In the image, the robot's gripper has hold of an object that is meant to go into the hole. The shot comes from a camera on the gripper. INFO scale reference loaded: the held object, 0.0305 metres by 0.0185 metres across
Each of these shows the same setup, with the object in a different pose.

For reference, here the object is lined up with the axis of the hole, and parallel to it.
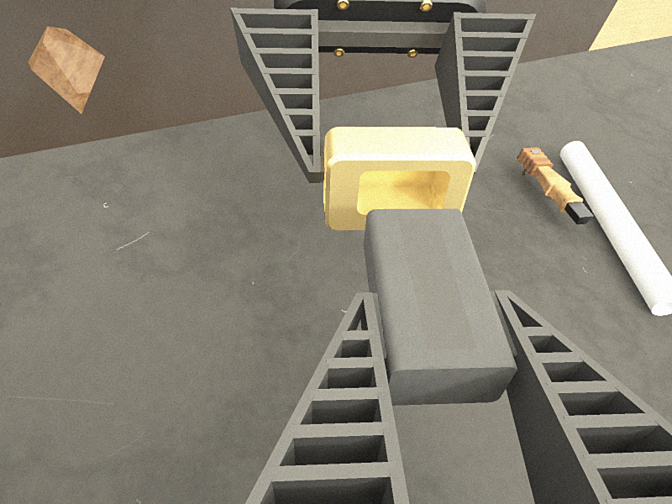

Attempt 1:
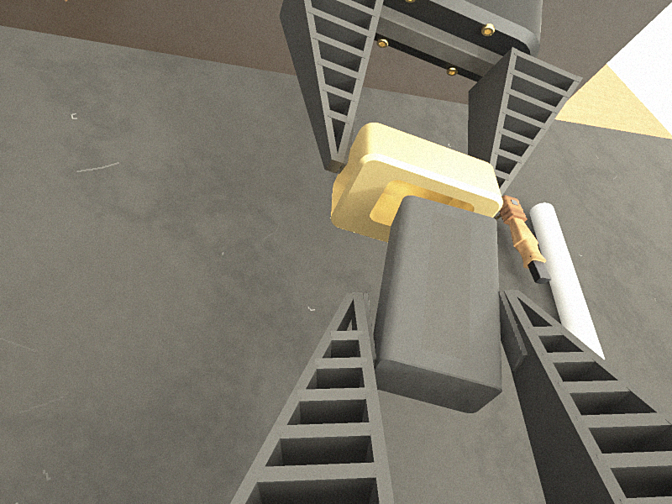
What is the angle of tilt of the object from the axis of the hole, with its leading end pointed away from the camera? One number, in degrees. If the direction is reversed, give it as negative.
-1
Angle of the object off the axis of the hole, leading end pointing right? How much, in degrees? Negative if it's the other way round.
9
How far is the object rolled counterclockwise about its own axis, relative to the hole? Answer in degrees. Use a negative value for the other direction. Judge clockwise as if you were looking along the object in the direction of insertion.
10
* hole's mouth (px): (421, 212)

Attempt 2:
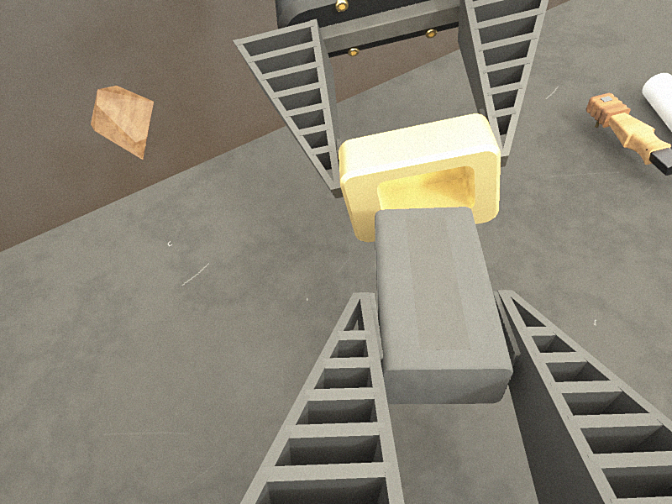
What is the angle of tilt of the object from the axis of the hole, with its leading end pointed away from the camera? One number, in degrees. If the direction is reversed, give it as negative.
2
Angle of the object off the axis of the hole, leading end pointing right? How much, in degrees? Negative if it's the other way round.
2
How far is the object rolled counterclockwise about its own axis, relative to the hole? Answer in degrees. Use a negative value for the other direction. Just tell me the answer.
-9
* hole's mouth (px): (426, 196)

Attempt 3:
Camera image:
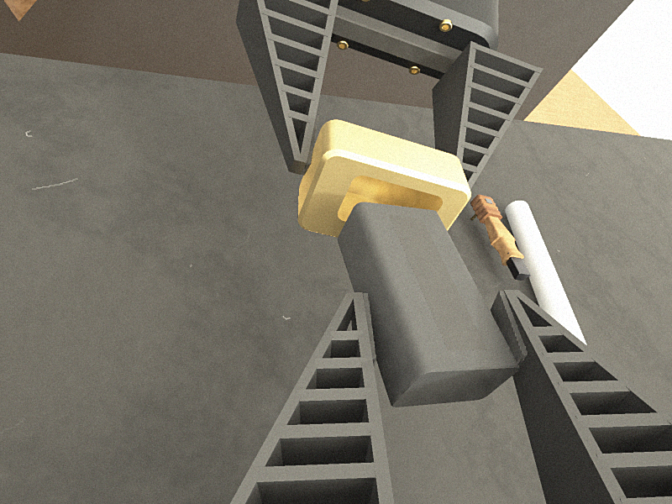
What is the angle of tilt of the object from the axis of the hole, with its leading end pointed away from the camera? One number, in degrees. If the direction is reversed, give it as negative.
-7
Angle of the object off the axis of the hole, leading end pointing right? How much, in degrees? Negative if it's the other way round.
-11
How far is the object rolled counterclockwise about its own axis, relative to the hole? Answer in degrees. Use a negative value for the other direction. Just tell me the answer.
-1
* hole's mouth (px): (389, 208)
